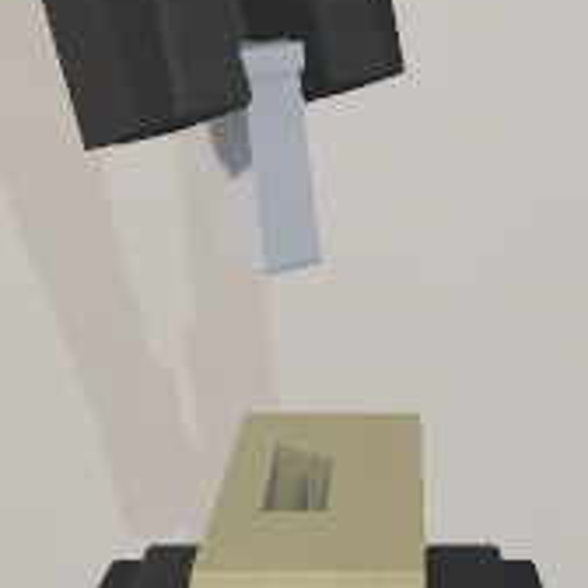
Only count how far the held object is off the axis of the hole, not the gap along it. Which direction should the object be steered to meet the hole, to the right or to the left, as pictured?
It should be steered to the right.
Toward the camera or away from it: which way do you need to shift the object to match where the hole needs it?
Away
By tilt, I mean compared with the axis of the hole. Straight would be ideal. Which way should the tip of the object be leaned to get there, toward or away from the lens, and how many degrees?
Away from the lens, 2°
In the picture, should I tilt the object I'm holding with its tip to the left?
Yes
